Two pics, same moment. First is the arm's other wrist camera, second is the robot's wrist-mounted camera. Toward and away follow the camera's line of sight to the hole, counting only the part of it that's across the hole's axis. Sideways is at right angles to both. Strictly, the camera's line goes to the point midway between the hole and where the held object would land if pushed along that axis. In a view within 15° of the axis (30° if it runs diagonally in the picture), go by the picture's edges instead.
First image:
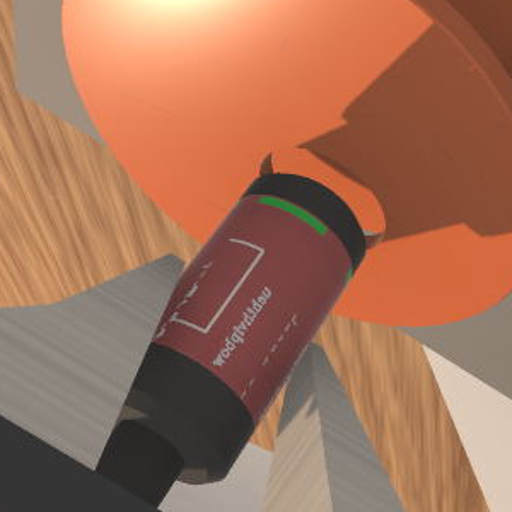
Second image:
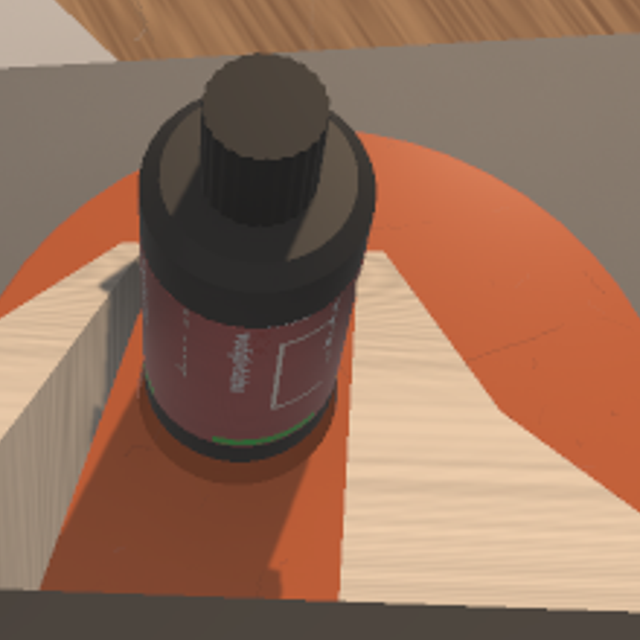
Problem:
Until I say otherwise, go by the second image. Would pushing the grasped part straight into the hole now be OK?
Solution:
Yes. It's lined up and straight, so push it straight in.
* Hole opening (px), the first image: (321, 201)
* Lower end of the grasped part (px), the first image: (311, 215)
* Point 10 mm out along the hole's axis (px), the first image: (292, 242)
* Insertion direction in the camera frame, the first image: [0.48, -0.67, 0.56]
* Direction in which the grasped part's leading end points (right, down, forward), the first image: [0.48, -0.67, 0.56]
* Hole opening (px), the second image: (238, 387)
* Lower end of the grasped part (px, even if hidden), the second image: (239, 376)
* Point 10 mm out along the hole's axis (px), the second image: (241, 354)
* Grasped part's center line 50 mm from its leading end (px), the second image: (260, 165)
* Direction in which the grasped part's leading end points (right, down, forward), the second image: [-0.10, 0.56, 0.82]
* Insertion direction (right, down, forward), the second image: [-0.10, 0.56, 0.82]
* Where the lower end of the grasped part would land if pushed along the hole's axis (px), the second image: (238, 387)
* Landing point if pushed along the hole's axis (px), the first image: (321, 201)
